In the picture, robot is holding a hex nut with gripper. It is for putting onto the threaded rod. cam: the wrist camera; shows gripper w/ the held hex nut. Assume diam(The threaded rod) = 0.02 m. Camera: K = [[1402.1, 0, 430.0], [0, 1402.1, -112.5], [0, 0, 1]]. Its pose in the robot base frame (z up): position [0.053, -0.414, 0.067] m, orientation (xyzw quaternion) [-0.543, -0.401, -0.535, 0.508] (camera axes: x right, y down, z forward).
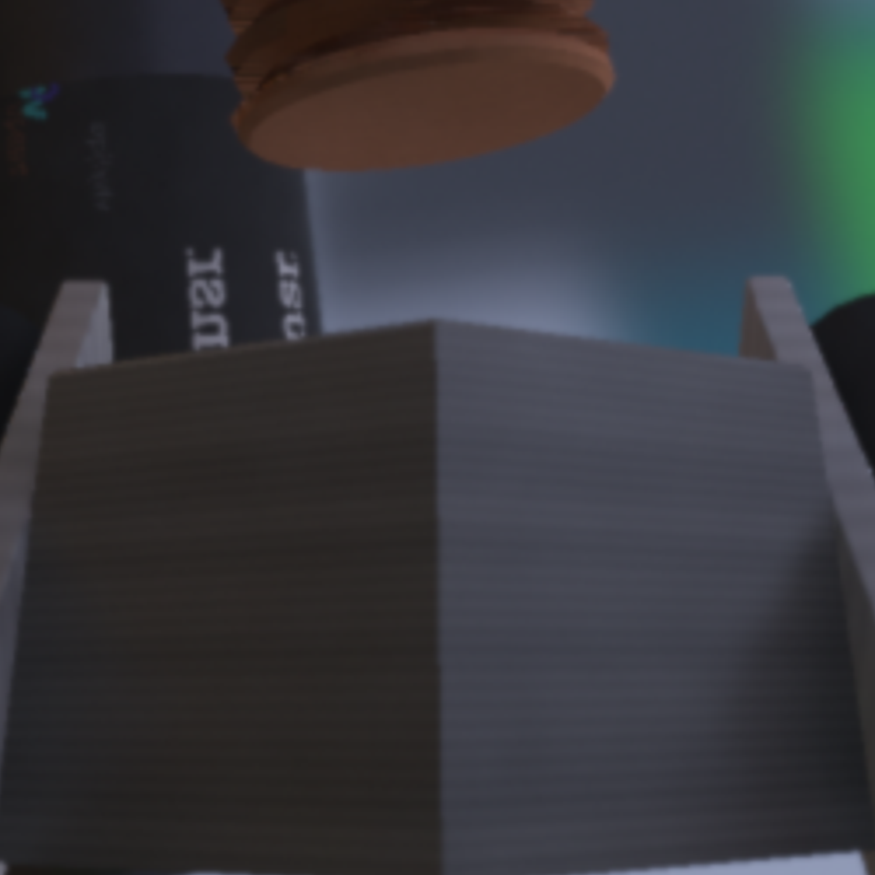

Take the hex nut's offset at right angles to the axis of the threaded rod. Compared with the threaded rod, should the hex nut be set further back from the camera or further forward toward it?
Further forward

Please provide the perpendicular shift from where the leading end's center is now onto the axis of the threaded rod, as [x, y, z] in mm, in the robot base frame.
[-1.1, -1.5, 1.9]

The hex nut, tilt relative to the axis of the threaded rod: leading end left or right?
right

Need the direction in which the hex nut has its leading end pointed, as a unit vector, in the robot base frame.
[-0.76, 0.63, 0.14]

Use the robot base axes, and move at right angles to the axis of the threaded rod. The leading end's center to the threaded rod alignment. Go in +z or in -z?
+z

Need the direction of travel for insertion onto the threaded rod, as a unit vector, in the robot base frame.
[-0.82, 0.57, 0.00]

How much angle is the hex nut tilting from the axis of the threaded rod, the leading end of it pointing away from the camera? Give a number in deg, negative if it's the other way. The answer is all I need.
+5.2
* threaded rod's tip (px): [428, 121]
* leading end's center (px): [428, 405]
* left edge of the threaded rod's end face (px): [251, 148]
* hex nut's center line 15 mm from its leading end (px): [431, 777]
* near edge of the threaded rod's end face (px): [423, 67]
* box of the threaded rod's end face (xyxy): [249, 60, 605, 170]
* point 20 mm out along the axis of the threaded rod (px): [494, 554]
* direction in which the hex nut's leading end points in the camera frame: [-0.01, -0.87, 0.50]
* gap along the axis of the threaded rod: 13.2 mm
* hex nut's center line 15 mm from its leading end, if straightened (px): [479, 769]
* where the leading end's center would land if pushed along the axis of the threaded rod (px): [390, 136]
